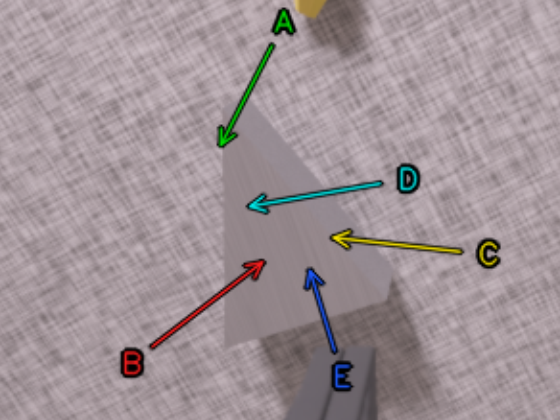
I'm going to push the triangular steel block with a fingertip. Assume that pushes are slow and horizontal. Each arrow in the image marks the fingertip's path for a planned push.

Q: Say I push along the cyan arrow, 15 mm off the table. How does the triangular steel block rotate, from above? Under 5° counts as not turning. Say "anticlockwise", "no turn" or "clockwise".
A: anticlockwise
